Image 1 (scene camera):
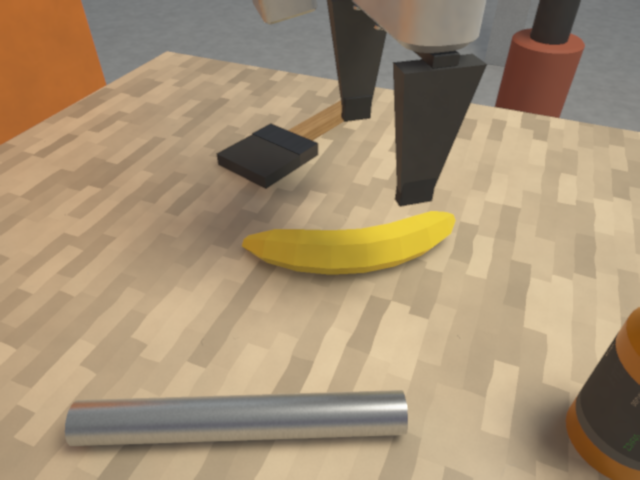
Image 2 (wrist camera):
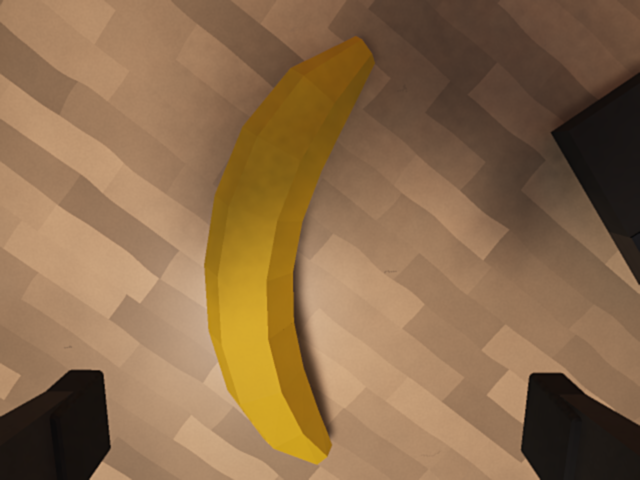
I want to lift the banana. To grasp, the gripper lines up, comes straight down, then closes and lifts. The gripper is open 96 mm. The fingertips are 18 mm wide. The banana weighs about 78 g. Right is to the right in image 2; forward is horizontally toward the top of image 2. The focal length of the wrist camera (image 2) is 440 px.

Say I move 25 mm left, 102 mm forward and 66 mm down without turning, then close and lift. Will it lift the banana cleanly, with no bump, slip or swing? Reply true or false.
false

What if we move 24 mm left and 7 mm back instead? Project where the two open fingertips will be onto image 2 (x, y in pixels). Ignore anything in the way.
[7, 439] and [417, 441]

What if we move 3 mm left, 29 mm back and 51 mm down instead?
[176, 401] and [443, 402]
